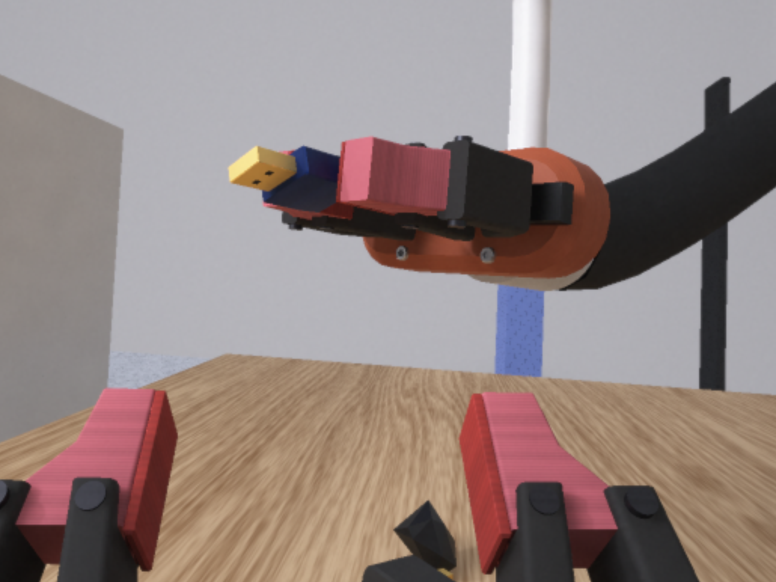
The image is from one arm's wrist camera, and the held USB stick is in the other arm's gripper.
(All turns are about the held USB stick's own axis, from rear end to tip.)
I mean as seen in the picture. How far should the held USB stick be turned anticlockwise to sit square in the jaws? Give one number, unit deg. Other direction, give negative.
-21
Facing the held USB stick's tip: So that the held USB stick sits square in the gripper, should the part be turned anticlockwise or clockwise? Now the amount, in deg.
Clockwise, 21°
